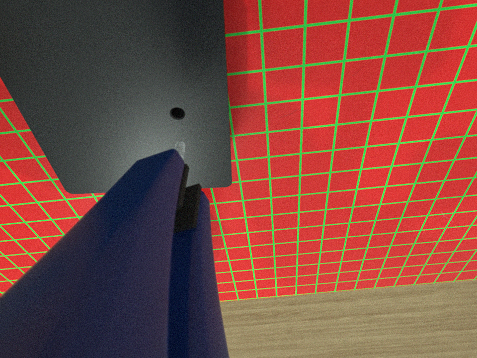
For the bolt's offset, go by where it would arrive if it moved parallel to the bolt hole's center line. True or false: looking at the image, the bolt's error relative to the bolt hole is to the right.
True
